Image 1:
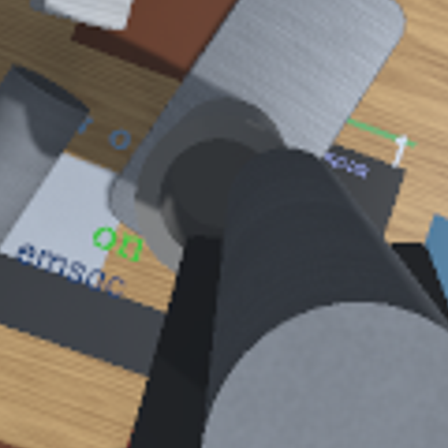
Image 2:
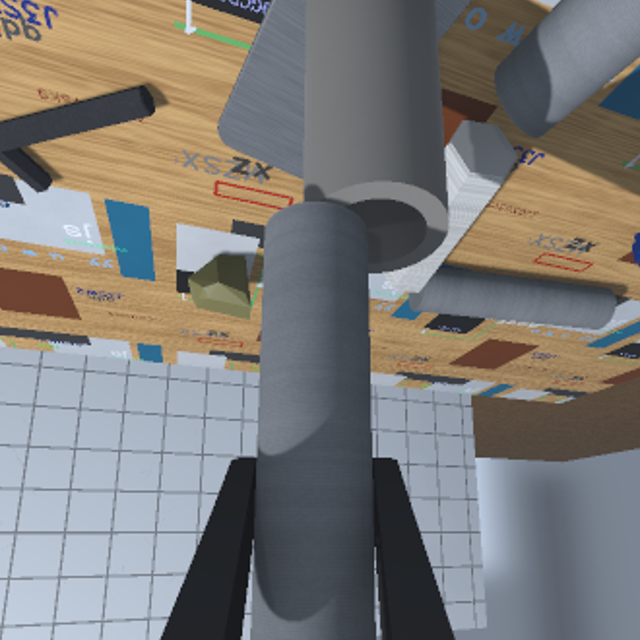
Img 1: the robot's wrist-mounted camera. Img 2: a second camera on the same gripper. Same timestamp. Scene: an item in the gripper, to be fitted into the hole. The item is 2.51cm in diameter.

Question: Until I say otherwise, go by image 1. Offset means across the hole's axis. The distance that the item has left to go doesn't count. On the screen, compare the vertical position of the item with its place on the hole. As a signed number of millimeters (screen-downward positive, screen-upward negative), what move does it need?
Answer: -1.6 mm

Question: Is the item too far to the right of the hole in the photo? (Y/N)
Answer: Y

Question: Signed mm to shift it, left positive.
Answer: 14.4 mm
